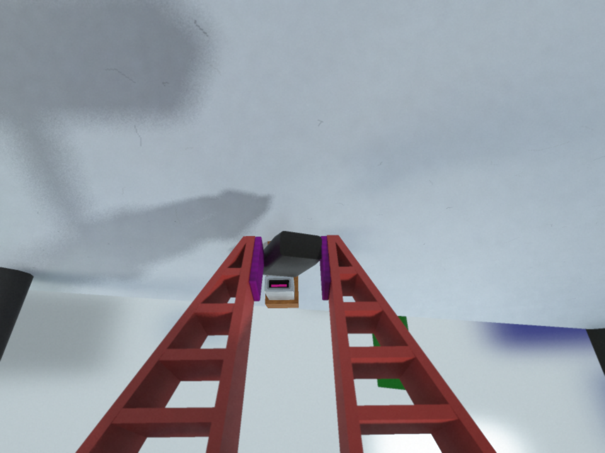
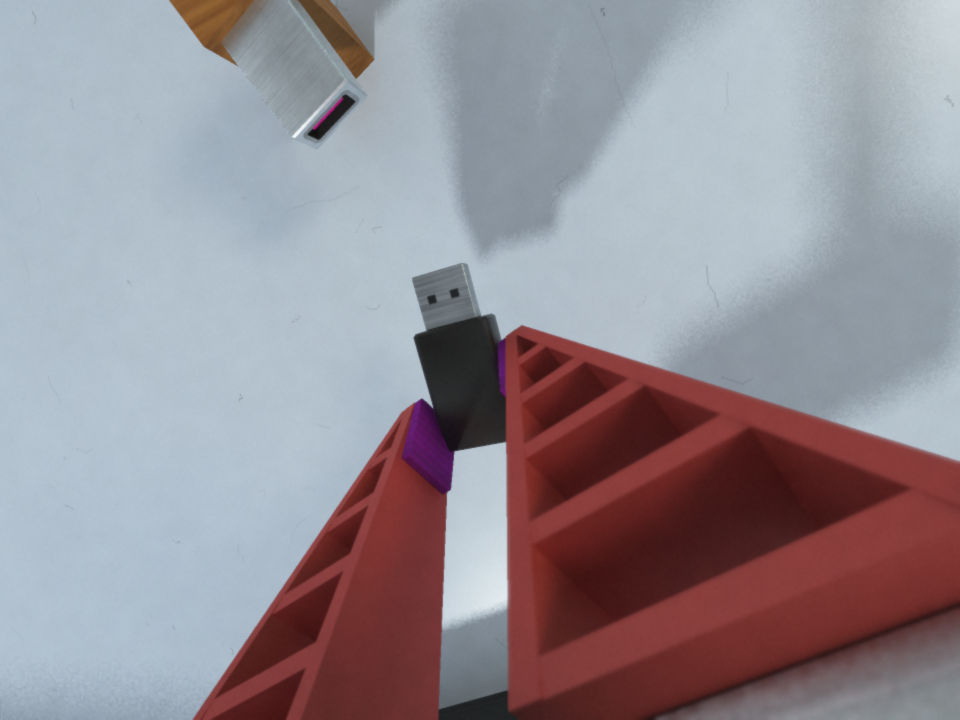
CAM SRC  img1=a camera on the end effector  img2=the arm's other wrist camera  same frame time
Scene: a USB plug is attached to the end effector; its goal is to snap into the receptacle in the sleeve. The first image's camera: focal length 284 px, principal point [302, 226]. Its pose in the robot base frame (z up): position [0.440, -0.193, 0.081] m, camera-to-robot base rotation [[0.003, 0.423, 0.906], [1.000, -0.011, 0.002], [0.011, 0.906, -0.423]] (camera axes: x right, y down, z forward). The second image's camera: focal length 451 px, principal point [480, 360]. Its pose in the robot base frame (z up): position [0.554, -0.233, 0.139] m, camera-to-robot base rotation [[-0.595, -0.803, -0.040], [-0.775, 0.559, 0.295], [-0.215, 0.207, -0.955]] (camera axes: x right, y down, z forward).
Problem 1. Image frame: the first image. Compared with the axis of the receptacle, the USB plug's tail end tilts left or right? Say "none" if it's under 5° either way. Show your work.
Tip at [271, 271]
30 mm back along its center line: [292, 252]
If it were straight, that would be at [263, 249]
The difference has a component of 29.4 px right
At about 2.63 px/mm, that's 29.4 / 2.63 = 11.2 mm
Its tail end leans asin(11.2 / 30) = 22° that way, so its tip points left
So: right
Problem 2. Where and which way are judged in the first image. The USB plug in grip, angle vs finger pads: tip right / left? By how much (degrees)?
22° left
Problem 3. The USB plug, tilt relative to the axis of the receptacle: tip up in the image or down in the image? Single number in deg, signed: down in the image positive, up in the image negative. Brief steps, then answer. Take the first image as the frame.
Tip at [271, 271]
30 mm back along its center line: [292, 252]
If it were straight, that would be at [263, 249]
The difference has a component of 1.8 px down in the image
At about 2.48 px/mm, that's 1.8 / 2.48 = 0.7 mm
Its tail end leans asin(0.7 / 30) = 1° that way, so its tip points up in the image
So: -1
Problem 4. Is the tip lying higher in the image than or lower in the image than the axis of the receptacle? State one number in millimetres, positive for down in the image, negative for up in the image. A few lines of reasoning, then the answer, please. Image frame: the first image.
Tip at [271, 271], receptacle at [278, 283]
Gap along the axis ≈ 42.2 mm
Pushed straight in, it lands at [278, 290]
Its miss has a component of 6.9 px down in the image
Scale that way ≈ 1.63 px/mm
Offset = 6.9 / 1.63 = 4.2 mm
So: 4.2
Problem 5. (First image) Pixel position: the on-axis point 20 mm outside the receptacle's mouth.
[276, 275]
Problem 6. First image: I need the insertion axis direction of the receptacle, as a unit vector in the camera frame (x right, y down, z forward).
[0.00, 0.42, 0.91]
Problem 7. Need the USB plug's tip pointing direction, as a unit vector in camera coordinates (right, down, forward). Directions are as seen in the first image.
[-0.37, 0.37, 0.85]
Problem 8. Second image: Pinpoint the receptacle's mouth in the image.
[331, 117]
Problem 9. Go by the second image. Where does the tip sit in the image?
[439, 270]
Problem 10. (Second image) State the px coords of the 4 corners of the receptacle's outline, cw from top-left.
[345, 93], [356, 101], [319, 140], [306, 134]
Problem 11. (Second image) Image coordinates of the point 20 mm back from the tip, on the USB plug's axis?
[463, 358]
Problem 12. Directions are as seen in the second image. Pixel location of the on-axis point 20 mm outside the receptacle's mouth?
[385, 190]
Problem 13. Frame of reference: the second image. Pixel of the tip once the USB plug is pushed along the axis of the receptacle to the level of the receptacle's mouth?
[321, 111]
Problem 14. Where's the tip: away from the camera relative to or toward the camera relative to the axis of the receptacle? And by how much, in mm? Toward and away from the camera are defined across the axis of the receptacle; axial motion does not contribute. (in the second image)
4.1 mm toward
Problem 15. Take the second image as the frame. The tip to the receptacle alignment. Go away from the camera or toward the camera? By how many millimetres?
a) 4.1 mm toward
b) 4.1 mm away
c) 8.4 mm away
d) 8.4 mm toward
b
